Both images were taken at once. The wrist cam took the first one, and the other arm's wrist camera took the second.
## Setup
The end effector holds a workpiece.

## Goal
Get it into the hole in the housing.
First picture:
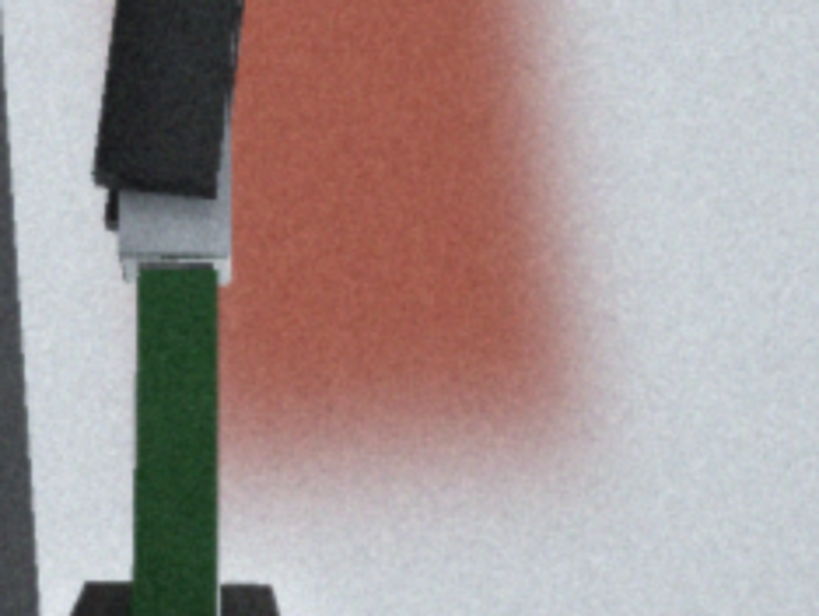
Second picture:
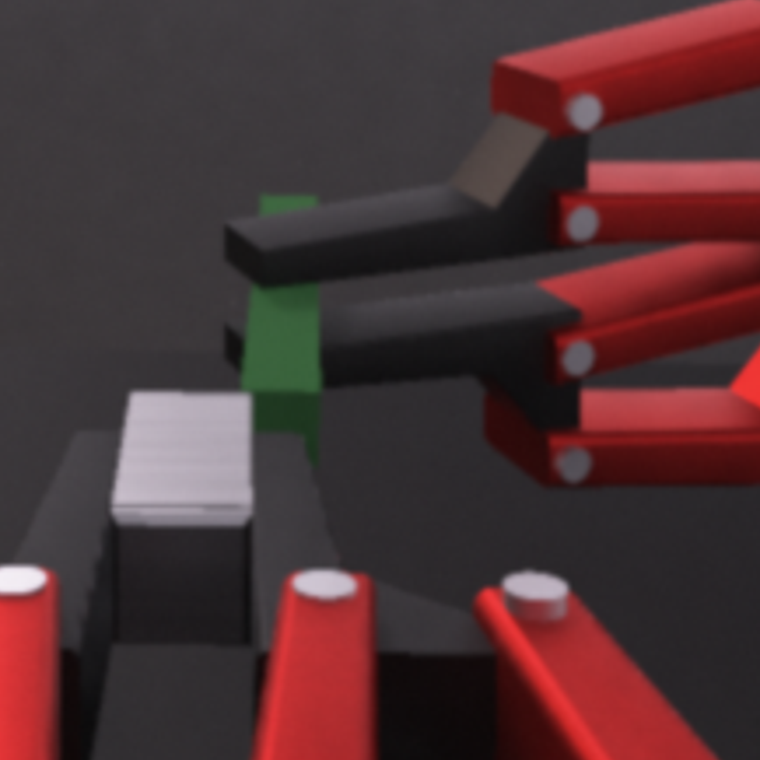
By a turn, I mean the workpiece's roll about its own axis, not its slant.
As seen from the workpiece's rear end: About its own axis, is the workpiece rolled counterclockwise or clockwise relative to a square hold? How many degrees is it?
0 degrees
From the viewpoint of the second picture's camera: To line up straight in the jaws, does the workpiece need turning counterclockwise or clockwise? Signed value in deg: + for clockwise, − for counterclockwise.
0
